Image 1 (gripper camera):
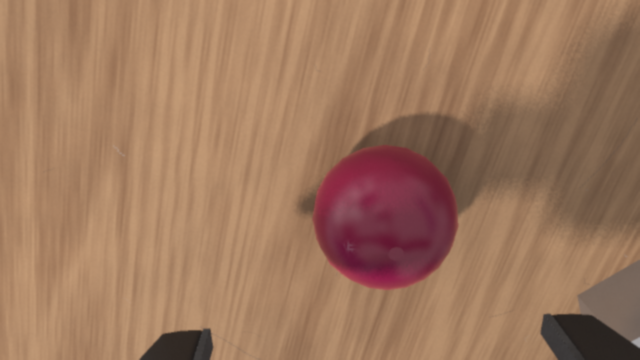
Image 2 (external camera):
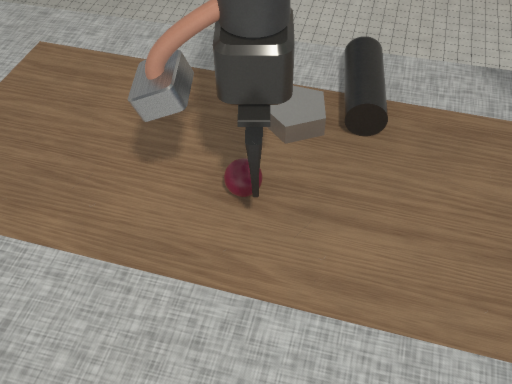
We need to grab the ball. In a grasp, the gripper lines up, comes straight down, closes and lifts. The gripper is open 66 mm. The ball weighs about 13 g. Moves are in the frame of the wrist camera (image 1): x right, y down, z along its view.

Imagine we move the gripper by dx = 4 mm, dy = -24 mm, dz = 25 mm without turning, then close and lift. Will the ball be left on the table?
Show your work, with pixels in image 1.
Open fingertips: (252, 209) and (511, 198)
Their height above the table: 11 mm
Way in: clear.
The fingers overlap it by 23 mm from their tips.
Width at the pads: 34 mm
Once gripped, the pads press on it head-on.
Weight: about 13 g
Center of mass: (384, 216), 1 mm horizontally from the middle of where it's gripped
The pads can hold that.
Answer: No
